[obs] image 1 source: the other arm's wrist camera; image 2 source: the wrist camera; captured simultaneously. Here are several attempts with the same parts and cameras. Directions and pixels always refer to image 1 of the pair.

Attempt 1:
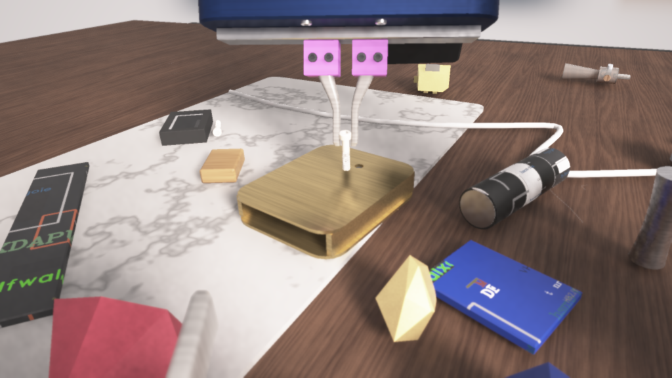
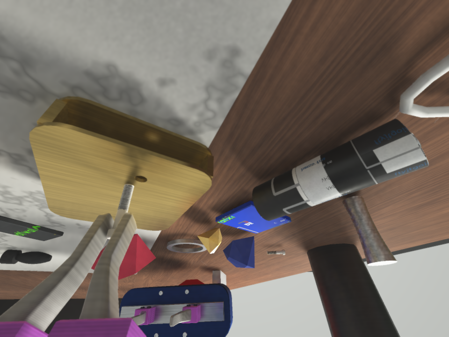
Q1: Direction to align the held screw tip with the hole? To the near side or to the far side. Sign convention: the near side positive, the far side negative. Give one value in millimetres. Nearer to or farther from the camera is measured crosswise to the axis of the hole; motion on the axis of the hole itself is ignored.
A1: -4.1
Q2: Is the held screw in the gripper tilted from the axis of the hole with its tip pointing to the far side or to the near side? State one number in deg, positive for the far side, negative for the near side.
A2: 6.5
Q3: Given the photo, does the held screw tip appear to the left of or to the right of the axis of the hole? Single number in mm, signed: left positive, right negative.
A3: 6.9
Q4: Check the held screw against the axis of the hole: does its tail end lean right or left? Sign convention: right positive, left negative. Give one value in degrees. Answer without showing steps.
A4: -1.0
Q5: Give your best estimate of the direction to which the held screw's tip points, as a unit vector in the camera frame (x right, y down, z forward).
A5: [0.05, 0.82, 0.57]
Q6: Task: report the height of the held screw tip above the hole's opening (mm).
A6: 0.4 mm

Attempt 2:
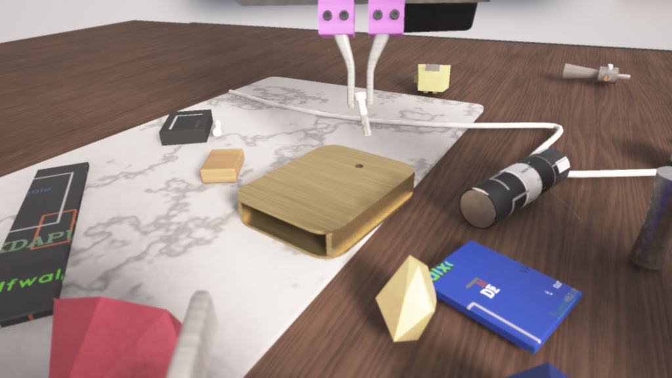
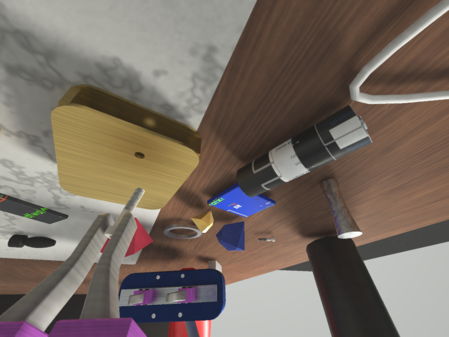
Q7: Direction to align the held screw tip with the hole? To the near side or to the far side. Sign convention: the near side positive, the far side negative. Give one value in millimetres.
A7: -1.7
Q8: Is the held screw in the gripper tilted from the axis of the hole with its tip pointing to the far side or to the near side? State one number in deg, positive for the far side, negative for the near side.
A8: -6.9
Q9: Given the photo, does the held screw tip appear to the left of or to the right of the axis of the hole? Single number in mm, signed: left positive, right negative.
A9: -4.6
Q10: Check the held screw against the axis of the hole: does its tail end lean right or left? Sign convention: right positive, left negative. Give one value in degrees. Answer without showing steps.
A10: -11.3
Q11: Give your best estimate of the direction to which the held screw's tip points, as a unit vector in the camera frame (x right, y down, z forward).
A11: [0.21, 0.91, 0.35]
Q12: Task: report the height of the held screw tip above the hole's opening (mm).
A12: 19.2 mm

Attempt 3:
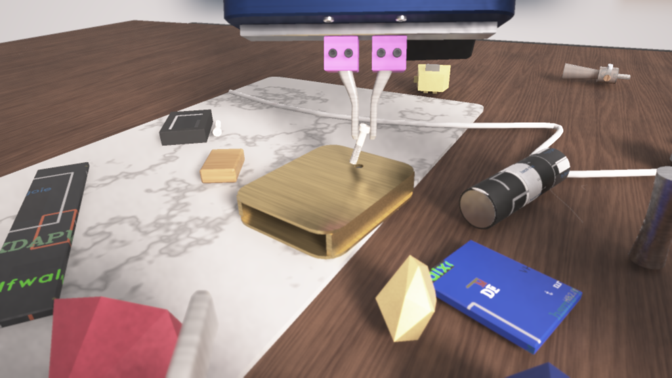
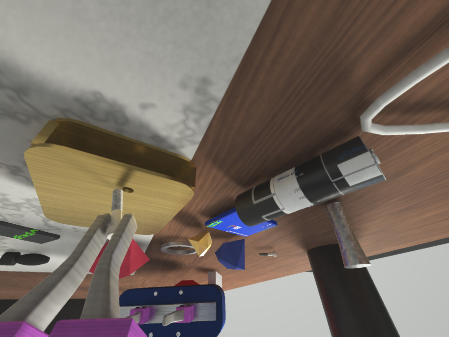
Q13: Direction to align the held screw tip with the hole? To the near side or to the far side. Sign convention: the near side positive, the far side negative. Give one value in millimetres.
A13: 1.6
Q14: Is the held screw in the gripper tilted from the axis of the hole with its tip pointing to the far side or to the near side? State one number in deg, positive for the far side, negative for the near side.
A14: -5.6
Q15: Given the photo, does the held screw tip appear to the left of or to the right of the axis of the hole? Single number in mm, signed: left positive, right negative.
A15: 3.5
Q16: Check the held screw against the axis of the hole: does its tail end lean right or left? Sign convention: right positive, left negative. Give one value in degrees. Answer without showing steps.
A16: 18.5
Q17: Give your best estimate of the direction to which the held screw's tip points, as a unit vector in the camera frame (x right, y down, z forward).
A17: [-0.30, 0.87, 0.38]
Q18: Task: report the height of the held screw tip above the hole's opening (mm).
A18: 1.3 mm

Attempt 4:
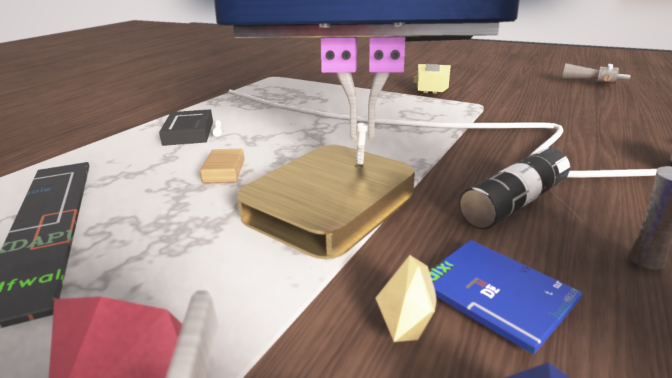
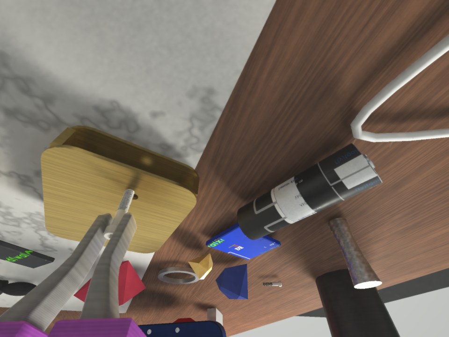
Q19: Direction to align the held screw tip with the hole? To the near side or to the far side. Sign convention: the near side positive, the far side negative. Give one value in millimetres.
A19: 3.9
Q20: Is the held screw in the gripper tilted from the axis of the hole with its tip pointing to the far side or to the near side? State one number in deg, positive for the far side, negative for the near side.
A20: -2.2
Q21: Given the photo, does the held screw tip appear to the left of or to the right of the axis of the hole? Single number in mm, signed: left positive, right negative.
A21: -0.4
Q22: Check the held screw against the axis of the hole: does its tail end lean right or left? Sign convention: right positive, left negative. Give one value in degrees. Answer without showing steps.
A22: 3.7
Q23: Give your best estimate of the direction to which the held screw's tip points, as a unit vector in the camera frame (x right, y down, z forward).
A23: [-0.04, 0.89, 0.45]
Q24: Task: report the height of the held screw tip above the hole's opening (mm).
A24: 0.3 mm

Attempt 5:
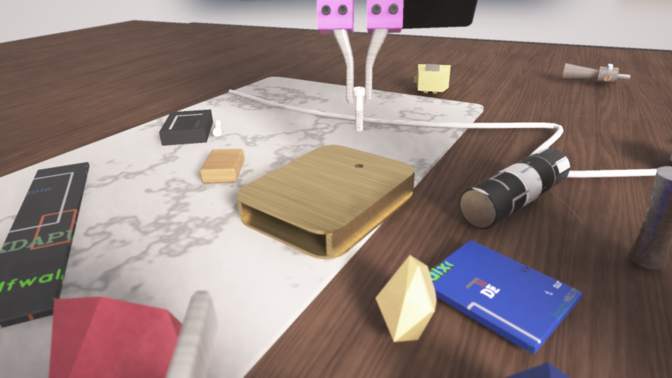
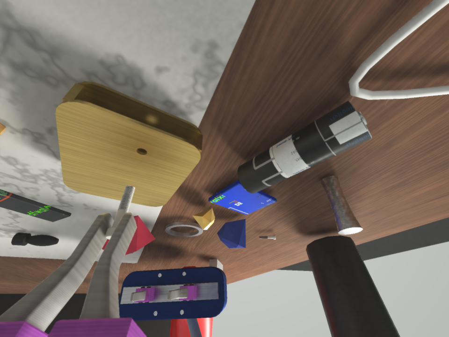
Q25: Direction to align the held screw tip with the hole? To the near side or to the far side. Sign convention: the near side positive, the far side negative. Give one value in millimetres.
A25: 0.0
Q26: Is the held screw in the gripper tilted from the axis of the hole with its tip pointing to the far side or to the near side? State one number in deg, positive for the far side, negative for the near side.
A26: 0.0
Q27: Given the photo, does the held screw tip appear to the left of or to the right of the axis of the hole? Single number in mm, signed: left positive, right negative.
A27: 0.0
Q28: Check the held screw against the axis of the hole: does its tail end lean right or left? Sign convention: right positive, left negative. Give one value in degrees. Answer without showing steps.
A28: 0.0
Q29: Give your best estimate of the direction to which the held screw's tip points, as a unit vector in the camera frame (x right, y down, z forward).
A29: [0.02, 0.88, 0.48]
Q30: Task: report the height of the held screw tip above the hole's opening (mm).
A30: 21.2 mm
